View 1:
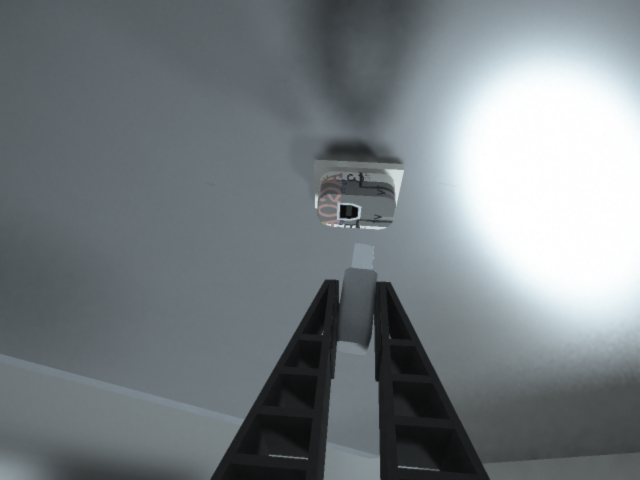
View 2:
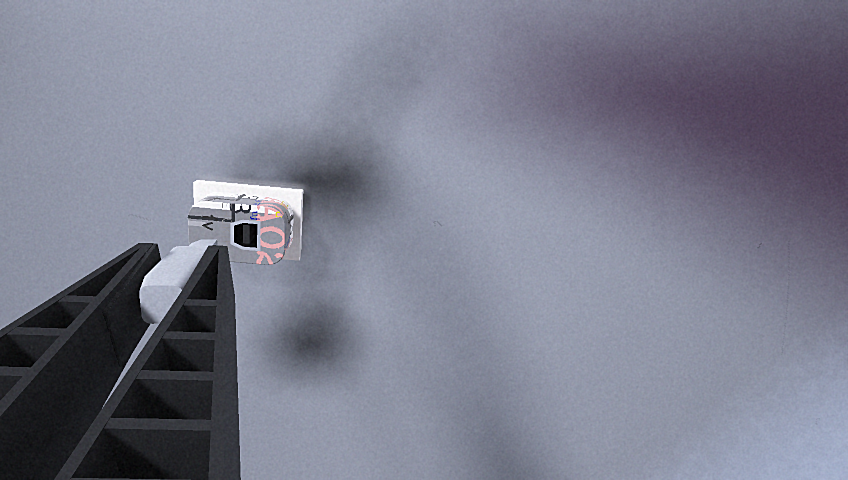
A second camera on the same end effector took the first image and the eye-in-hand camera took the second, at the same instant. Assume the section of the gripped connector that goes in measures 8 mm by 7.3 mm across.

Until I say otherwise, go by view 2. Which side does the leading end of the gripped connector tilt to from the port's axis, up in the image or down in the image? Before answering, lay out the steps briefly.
Leading end at [205, 251]
30 mm back along its center line: [174, 290]
If it were straight, that would be at [163, 293]
The difference has a component of 3.1 px up in the image
At about 3.8 px/mm, that's 3.1 / 3.8 = 0.8 mm
Its rear end leans asin(0.8 / 30) = 2° that way, so its leading end points down in the image
Final answer: down

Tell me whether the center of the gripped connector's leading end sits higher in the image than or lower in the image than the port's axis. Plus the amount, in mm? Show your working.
Leading end at [205, 251], port at [245, 235]
Gap along the axis ≈ 19.0 mm
Pushed straight in, it lands at [225, 232]
Its miss has a component of 2.9 px up in the image
Scale that way ≈ 2.91 px/mm
Offset = 2.9 / 2.91 = 1.0 mm
Final answer: higher, 1.0 mm

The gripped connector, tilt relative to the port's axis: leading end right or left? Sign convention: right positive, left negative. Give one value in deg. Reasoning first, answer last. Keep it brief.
Leading end at [205, 251]
30 mm back along its center line: [174, 290]
If it were straight, that would be at [163, 293]
The difference has a component of 11.1 px right
At about 4.14 px/mm, that's 11.1 / 4.14 = 2.7 mm
Its rear end leans asin(2.7 / 30) = 5° that way, so its leading end points left
Final answer: -5

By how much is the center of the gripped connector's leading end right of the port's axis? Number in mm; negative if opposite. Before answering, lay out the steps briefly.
Leading end at [205, 251], port at [245, 235]
Gap along the axis ≈ 19.0 mm
Pushed straight in, it lands at [225, 232]
Its miss has a component of 20.2 px left
Scale that way ≈ 3.07 px/mm
Offset = 20.2 / 3.07 = 6.6 mm
Final answer: -6.6
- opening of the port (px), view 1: [348, 212]
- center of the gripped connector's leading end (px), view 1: [364, 249]
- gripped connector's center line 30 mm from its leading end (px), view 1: [355, 322]
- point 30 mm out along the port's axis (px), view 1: [345, 272]
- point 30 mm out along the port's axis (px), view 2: [216, 268]
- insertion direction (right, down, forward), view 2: [-0.03, -0.32, 0.95]
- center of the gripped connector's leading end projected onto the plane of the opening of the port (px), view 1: [364, 213]

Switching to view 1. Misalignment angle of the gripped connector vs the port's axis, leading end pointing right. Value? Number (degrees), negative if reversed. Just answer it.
5
